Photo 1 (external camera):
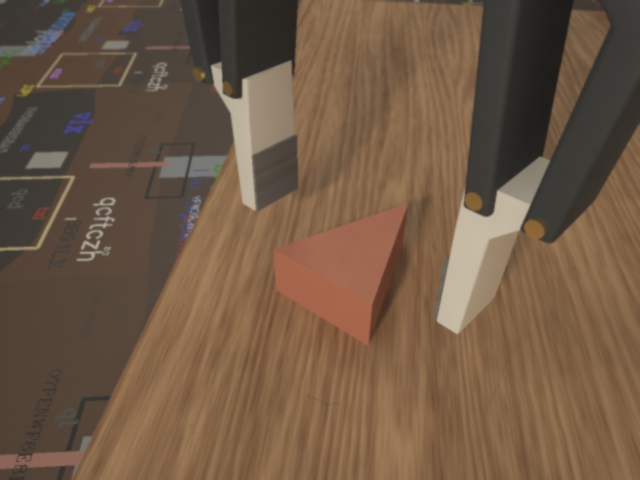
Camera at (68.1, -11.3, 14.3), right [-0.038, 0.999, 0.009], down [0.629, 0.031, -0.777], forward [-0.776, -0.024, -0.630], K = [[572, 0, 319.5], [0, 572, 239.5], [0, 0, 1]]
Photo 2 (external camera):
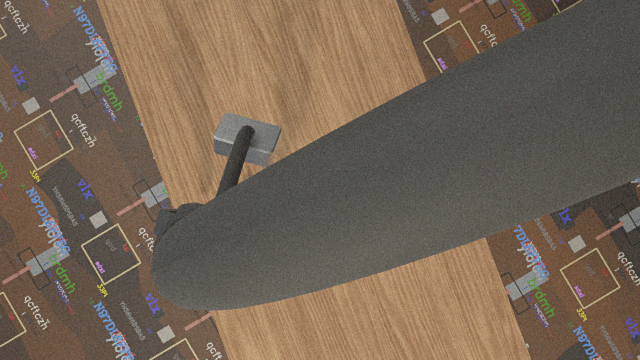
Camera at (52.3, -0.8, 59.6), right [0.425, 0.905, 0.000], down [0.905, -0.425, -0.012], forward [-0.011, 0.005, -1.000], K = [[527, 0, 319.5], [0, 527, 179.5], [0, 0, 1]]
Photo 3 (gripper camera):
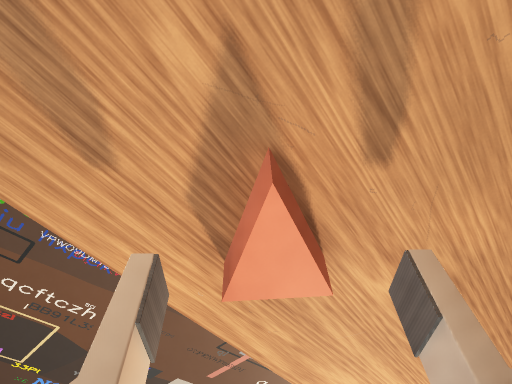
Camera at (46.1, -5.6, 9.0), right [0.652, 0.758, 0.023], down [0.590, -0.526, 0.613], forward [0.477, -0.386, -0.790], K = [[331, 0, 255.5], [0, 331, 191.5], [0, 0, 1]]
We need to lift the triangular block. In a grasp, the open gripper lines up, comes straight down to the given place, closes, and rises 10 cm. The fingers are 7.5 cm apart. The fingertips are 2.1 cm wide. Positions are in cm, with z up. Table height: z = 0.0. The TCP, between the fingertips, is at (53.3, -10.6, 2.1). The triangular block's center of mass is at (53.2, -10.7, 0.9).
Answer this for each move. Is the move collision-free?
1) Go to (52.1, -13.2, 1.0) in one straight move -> No.
